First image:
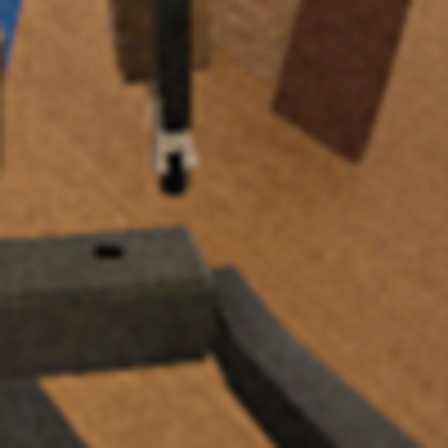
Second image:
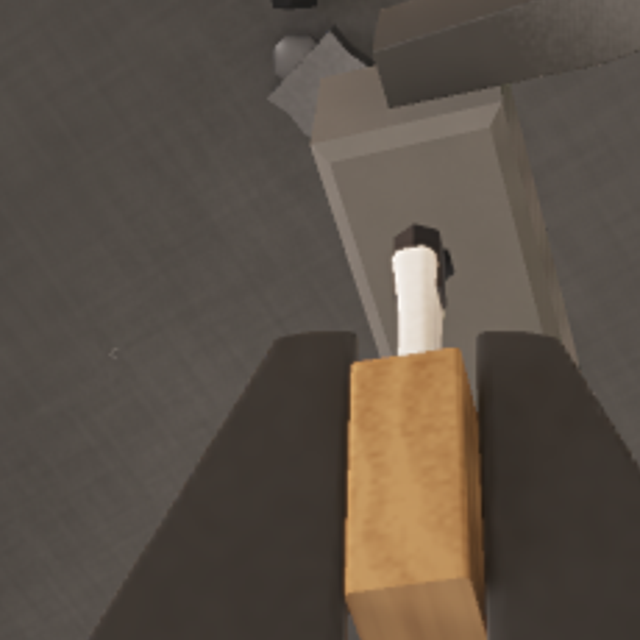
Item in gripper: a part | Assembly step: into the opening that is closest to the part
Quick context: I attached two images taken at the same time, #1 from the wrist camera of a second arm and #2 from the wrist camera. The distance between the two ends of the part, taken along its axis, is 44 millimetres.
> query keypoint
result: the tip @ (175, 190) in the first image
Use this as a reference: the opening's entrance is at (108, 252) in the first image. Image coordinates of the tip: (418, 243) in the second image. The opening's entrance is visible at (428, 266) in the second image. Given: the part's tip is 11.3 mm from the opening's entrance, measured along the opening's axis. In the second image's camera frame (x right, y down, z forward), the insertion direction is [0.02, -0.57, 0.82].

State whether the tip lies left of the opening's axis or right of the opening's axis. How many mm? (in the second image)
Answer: 0.9 mm left

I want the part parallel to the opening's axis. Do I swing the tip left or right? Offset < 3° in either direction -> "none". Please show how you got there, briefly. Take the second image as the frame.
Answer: Tip at (418, 243)
30 mm back along its center line: (423, 497)
If it were straight, that would be at (411, 453)
The difference has a component of 13.2 px right
At about 13.5 px/mm, that's 13.2 / 13.5 = 1.0 mm
Its rear end leans asin(1.0 / 30) = 2° that way, so its tip points left
So: none

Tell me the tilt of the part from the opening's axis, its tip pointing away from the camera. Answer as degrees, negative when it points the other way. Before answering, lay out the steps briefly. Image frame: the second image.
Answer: If it were straight, the part would be seen about 31° from end-on
It's seen about 39° from end-on
Its rear end leans 39 - 31 = 8° away from the camera, so its tip points towards the camera
So: -8

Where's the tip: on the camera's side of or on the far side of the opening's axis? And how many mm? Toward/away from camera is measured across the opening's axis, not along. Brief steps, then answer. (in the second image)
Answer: The second image: tip at (418, 243), opening at (428, 266)
The first image: tip at (175, 190), opening at (108, 252)
Let g be the gap along the axis, d the offset away from the second image's camera, and s the offset to the right in the second image
s ≈ -0.9 mm
In the second image it looks -2.0 mm out along the axis: 0.52 g + 0.85 d = -2.0
In the first image it looks 9.8 mm out along the axis: 0.84 g + 0.02 d - 0.54 s = 9.8
Solving: g = 11.3 mm, d = -9.3 mm
So: 9.3 mm to the camera's side
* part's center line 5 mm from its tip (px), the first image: (173, 162)
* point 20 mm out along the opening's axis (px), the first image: (116, 140)
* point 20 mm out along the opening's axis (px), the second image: (425, 386)
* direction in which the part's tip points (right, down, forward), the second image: [-0.01, -0.69, 0.73]
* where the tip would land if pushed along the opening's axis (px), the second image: (421, 181)
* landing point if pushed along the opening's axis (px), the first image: (169, 252)
